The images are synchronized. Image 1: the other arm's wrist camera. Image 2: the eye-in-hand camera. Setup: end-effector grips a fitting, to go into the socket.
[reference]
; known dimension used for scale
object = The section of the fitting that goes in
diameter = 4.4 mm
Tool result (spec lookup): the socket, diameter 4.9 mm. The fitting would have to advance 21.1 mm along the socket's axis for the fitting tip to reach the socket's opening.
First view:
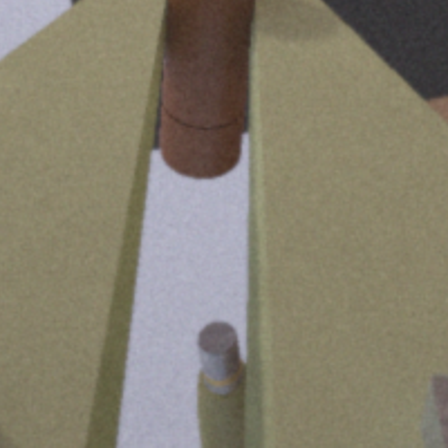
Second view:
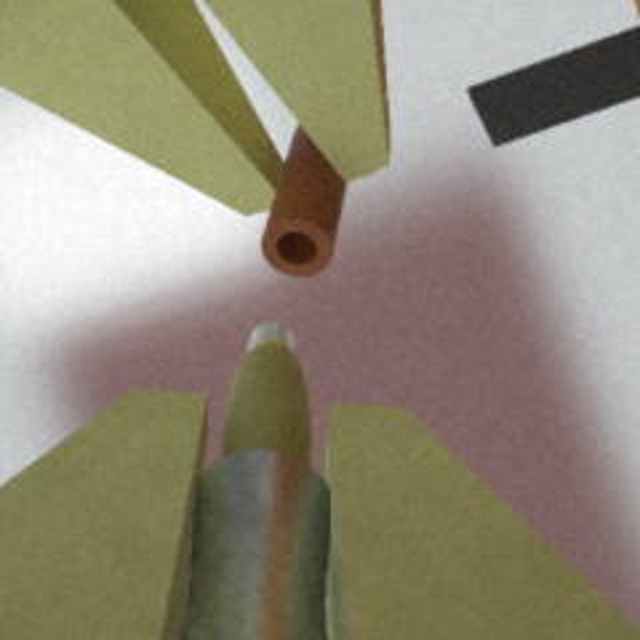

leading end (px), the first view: [216, 337]
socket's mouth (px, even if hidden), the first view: [200, 149]
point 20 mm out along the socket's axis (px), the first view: [191, 296]
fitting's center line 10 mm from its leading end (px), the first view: [230, 413]
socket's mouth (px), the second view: [296, 248]
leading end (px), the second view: [272, 340]
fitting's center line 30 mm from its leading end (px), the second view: [258, 569]
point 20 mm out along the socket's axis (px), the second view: [266, 367]
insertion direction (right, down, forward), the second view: [0.22, -0.54, 0.82]
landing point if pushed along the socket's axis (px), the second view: [304, 216]
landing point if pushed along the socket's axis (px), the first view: [229, 177]
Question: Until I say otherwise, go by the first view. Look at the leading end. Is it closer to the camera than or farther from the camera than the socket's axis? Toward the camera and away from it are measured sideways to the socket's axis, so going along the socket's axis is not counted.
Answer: closer
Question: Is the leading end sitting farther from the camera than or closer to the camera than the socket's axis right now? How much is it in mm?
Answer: closer, 4 mm
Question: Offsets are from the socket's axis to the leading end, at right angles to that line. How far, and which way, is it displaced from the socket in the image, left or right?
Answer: 3 mm right
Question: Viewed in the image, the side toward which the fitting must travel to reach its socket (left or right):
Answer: Left
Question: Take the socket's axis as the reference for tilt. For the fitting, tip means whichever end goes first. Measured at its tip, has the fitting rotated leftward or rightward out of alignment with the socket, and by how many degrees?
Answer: Leftward, 12.2°
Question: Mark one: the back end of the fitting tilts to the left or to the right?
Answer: right
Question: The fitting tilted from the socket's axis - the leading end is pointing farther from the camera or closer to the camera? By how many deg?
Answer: farther, 5.0 deg
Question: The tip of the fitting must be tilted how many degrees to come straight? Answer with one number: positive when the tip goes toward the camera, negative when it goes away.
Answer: +5.0°
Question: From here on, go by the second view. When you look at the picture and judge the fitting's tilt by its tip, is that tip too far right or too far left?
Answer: The tip is too far left.
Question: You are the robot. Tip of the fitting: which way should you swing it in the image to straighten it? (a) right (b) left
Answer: a
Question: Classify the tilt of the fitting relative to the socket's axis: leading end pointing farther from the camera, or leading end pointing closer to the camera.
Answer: farther
